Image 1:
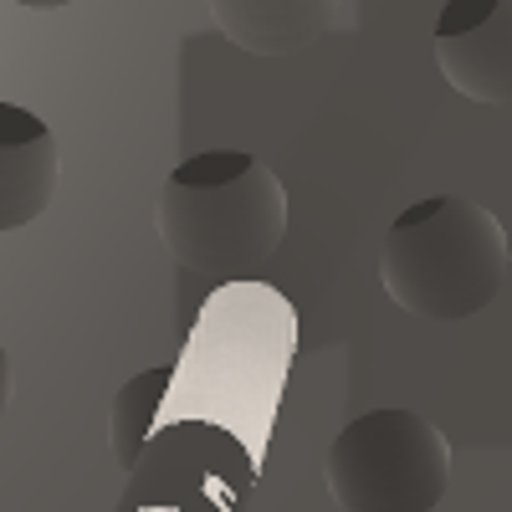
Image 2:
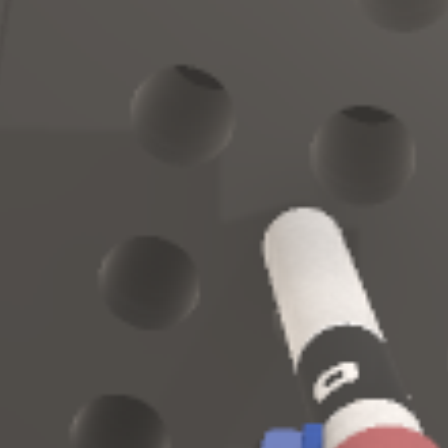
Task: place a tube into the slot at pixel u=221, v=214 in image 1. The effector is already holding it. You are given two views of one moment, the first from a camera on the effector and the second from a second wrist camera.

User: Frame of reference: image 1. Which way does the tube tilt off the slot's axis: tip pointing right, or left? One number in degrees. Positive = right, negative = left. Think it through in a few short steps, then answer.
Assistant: Tip at (248, 324)
30 mm back along its center line: (203, 451)
If it were straight, that would be at (275, 447)
The difference has a component of 71.3 px left
At about 13.25 px/mm, that's 71.3 / 13.25 = 5.4 mm
Its back end leans asin(5.4 / 30) = 10° that way, so its tip points right
So: 10
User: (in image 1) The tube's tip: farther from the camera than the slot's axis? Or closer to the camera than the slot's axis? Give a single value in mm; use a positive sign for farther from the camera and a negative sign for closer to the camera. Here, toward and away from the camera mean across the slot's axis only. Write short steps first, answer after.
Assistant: Image 1: tip at (248, 324), slot at (221, 214)
Image 2: tip at (301, 242), slot at (325, 322)
Let g be the gap along the axis, d the offset away from image 1's camera, and s the offset to the right in image 1
s ≈ 0.2 mm
In image 1 it looks 10.0 mm out along the axis: 0.27 g + 0.96 d = 10.0
In image 2 it looks -8.3 mm out along the axis: 0.4 g - 0.86 d + 0.32 s = -8.3
Solving: g = 0.9 mm, d = 10.2 mm
So: 10.2
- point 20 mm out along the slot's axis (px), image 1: (236, 281)
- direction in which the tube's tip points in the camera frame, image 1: [0.17, -0.17, 0.97]
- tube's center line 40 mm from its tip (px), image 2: (352, 391)
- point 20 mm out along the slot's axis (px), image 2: (314, 398)
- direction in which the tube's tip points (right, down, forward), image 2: [-0.15, -0.20, 0.97]
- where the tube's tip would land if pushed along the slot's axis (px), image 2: (302, 240)
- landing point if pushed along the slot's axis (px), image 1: (248, 321)
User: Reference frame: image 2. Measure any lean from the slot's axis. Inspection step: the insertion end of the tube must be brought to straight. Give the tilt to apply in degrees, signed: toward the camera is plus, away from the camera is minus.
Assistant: 3°
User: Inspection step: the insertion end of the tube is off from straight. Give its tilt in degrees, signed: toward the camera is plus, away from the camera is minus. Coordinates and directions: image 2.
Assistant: -3°
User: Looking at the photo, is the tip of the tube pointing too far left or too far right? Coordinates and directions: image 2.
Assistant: It's pointing too far left.
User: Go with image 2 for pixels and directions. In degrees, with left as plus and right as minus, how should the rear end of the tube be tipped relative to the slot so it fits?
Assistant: +10°
